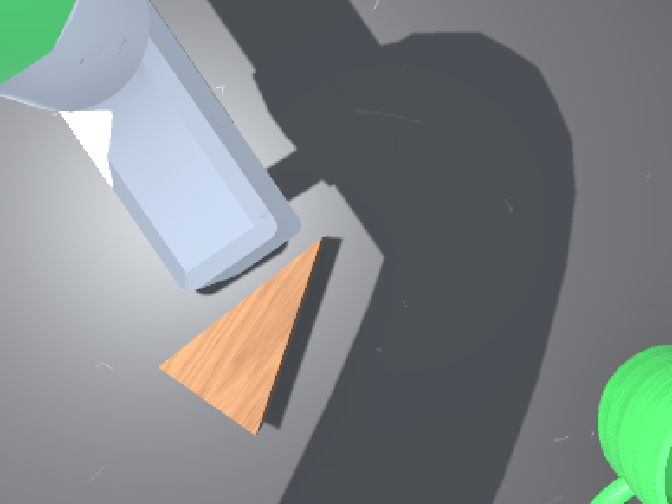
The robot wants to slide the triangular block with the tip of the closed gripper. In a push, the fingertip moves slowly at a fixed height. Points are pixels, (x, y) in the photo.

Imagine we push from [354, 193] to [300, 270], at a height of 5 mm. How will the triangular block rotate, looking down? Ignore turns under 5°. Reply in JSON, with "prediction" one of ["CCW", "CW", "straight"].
{"prediction": "straight"}
